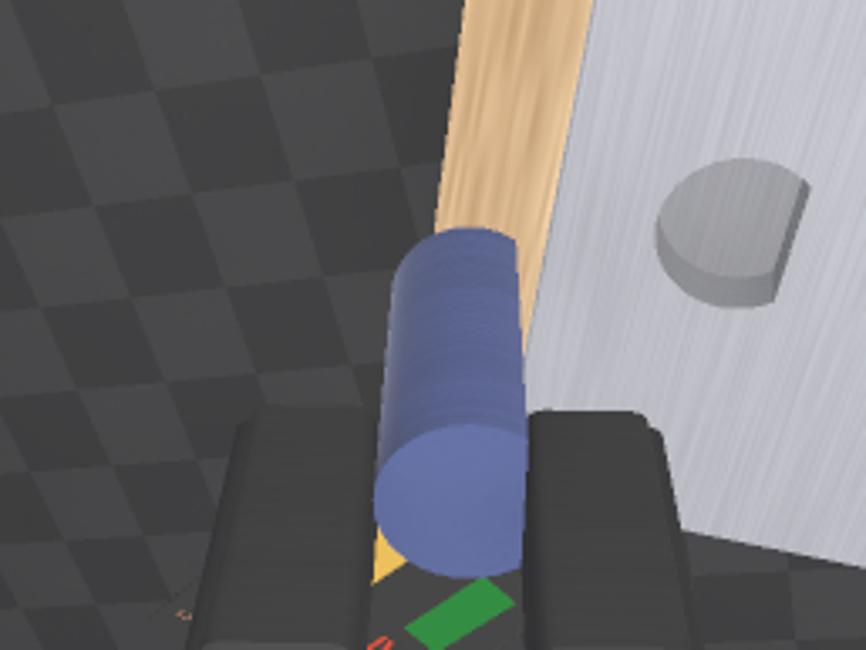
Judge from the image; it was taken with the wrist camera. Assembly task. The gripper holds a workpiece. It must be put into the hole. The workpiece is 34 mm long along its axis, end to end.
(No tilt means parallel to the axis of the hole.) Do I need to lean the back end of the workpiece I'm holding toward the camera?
No.

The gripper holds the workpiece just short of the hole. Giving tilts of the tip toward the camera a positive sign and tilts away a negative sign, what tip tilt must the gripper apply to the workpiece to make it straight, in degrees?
+3°

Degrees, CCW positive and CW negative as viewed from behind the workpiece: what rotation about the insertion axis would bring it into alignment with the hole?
-7°

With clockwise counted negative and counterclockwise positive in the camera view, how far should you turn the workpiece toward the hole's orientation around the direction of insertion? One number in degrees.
-7°

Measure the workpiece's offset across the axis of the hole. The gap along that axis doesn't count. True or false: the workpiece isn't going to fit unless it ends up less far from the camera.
True

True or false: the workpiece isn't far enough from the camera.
False

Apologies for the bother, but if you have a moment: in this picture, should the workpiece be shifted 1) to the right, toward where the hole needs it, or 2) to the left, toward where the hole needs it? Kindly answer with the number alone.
1

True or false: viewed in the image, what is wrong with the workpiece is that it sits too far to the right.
False

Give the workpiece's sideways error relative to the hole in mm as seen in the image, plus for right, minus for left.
-26 mm

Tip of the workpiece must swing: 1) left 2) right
2
